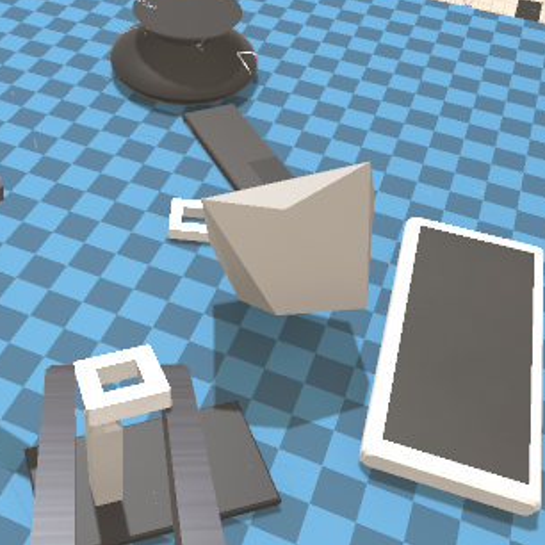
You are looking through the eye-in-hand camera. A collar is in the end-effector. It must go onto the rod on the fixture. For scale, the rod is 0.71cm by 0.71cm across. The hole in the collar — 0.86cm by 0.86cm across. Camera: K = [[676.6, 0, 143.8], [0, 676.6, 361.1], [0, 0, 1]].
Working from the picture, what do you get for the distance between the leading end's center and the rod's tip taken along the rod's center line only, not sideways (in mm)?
9.1

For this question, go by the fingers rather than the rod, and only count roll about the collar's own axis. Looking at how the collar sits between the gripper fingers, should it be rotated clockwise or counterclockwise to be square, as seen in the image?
Clockwise

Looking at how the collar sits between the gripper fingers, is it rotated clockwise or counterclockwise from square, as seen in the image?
Counterclockwise

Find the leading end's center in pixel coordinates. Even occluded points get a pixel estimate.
[122, 392]

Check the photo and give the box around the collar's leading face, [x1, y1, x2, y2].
[76, 361, 173, 428]

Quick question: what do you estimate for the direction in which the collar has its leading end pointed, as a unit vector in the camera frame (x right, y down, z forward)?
[0.11, 0.81, 0.58]

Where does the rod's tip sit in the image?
[102, 415]

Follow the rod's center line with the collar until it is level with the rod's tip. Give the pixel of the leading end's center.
[122, 416]

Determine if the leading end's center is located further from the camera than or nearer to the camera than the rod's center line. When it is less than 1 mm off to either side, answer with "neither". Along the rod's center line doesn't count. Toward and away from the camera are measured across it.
neither

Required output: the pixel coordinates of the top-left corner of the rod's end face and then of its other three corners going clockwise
[90, 410], [110, 405], [114, 421], [95, 426]

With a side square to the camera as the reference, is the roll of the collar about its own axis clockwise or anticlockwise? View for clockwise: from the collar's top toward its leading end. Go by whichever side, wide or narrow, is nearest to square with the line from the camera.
Anticlockwise

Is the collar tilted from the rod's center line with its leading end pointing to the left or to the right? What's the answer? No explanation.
Right

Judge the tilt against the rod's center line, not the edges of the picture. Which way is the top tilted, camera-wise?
Away from the camera.

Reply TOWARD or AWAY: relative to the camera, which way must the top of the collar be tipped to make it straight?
TOWARD
